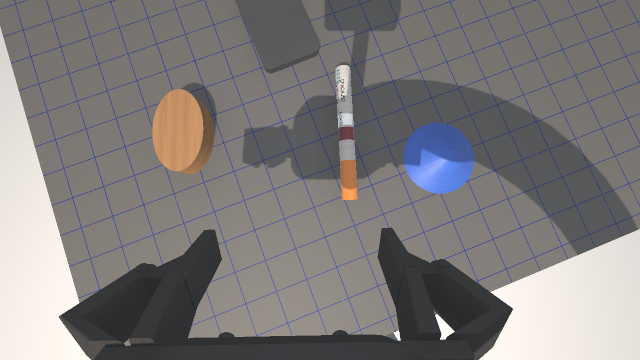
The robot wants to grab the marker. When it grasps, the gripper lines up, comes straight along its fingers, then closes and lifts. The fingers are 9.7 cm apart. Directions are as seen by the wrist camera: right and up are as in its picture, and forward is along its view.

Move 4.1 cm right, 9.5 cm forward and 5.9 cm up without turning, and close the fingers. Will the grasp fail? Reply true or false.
false

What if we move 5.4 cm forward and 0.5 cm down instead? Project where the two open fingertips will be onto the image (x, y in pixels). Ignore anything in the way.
(247, 232) and (363, 231)

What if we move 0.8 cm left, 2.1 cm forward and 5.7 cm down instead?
(220, 319) and (360, 316)
